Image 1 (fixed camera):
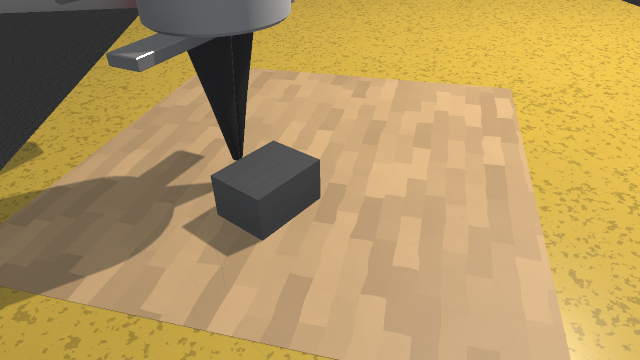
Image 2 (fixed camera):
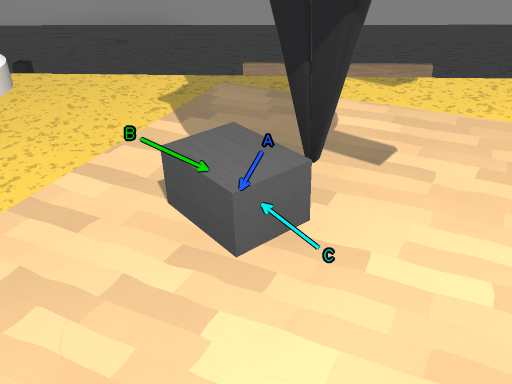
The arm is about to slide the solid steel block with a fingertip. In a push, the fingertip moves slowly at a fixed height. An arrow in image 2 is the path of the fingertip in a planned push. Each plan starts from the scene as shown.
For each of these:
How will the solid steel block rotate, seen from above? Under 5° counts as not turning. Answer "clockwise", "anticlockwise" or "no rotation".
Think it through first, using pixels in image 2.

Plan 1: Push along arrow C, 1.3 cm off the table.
Center of mass: (234, 182)
Path: (317, 247) to (262, 204)
The line of the push goes through the center of mass.
That leaves almost no lever to turn it.
Answer: no rotation

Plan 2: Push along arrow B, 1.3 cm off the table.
Center of mass: (234, 182)
Path: (141, 139) to (207, 169)
The line of the push goes through the center of mass.
That leaves almost no lever to turn it.
Answer: no rotation
